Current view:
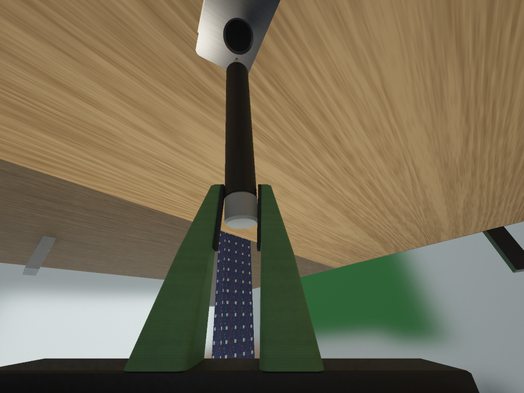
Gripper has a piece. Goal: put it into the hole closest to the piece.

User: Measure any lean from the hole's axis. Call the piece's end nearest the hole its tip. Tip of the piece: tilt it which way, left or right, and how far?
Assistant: 3.1° to the right
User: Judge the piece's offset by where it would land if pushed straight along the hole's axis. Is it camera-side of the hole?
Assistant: No.
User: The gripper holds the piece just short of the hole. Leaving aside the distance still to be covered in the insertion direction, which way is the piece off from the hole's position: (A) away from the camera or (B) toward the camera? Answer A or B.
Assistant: A
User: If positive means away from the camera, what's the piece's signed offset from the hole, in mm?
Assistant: +4.0 mm
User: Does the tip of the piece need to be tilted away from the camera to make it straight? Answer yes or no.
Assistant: yes
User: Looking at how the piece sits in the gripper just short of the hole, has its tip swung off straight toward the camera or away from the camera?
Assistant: Its tip has swung 2.0° toward the camera.
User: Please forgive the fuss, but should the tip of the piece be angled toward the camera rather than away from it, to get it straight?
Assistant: No
